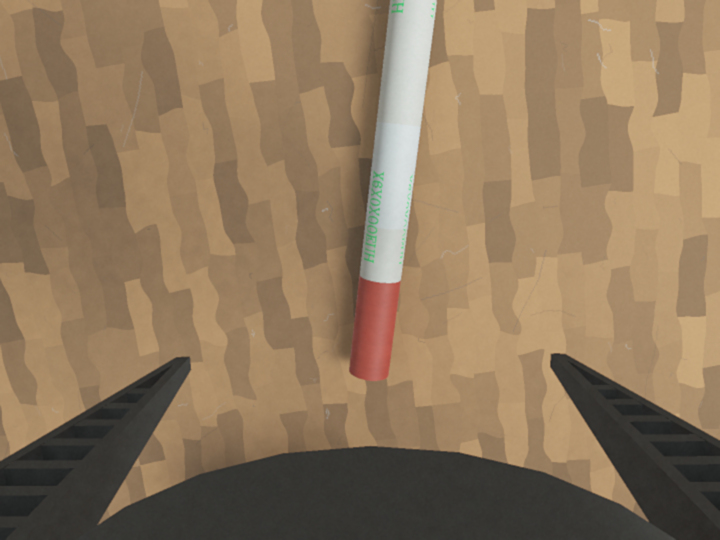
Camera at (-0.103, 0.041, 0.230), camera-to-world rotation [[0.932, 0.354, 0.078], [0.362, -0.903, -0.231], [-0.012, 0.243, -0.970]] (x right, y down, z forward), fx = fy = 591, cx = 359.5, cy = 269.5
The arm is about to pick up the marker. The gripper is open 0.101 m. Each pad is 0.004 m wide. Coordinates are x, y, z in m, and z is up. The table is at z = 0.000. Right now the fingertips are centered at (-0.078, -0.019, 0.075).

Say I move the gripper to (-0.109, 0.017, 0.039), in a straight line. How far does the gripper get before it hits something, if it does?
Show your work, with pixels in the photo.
Path of the gripper's tip: (369, 361) to (324, 186)
Height above the table: 0.075 m to 0.039 m
Nothing is in the way.
Answer: All the way
